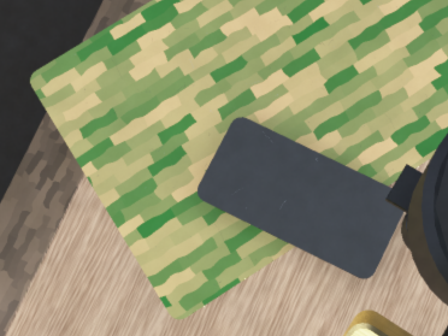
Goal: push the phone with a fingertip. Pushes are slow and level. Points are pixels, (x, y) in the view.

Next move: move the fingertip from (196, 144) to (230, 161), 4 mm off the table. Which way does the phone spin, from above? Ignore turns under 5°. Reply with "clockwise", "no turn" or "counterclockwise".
no turn

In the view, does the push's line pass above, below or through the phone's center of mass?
Through it

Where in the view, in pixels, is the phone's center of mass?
(302, 197)
